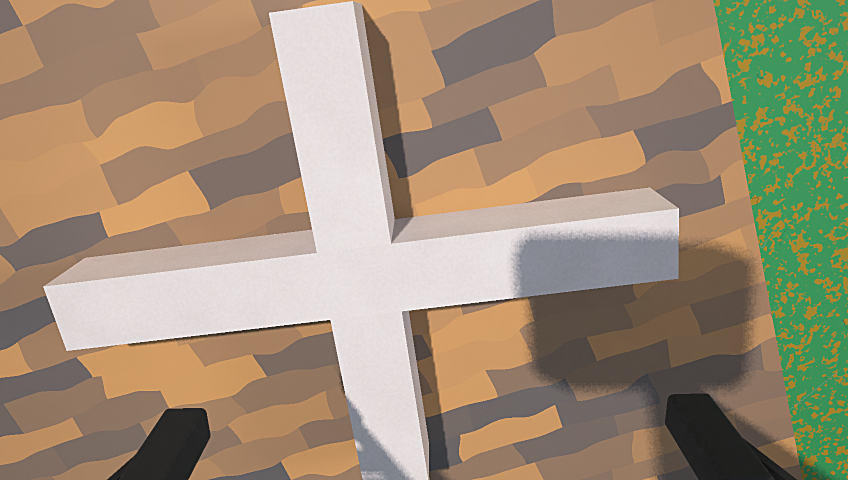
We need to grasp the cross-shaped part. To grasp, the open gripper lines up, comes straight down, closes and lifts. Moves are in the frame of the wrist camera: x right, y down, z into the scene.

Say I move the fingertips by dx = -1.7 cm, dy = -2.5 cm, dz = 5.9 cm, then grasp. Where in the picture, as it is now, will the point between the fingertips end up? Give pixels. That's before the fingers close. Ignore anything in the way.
(371, 269)

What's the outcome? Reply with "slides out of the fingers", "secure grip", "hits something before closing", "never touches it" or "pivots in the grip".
hits something before closing

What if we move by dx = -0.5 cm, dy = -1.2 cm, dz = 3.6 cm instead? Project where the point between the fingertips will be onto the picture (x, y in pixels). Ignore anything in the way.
(413, 325)
